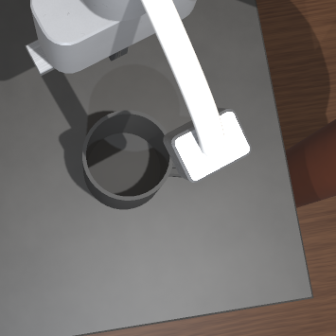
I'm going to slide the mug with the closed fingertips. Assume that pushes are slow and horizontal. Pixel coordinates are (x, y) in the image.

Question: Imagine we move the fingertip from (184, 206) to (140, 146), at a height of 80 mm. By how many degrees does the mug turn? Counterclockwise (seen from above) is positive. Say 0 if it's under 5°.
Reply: 19

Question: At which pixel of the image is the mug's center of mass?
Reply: (131, 164)

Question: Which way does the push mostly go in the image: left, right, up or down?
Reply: up
